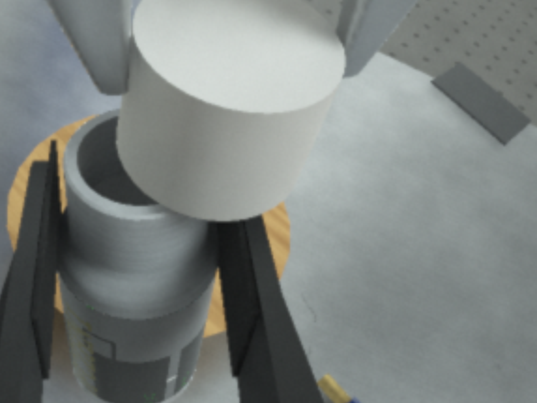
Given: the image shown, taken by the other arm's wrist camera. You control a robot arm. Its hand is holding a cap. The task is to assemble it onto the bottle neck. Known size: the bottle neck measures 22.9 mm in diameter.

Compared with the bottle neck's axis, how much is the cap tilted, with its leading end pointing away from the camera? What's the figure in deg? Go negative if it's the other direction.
+1
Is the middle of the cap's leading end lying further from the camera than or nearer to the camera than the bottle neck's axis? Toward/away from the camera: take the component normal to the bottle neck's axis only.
further
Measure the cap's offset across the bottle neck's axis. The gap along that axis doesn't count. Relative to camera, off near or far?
Far
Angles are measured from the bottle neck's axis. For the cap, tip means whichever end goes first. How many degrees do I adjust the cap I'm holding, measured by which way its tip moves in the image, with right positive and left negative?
6°
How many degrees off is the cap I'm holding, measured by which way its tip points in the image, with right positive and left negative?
-6°
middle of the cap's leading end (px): [210, 145]
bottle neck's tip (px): [139, 156]
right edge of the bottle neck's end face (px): [213, 161]
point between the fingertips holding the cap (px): [232, 78]
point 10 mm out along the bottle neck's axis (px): [141, 107]
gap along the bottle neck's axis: 2 mm
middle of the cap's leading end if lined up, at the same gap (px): [140, 149]
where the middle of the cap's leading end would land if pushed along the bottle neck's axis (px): [209, 153]
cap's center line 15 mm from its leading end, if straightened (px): [219, 67]
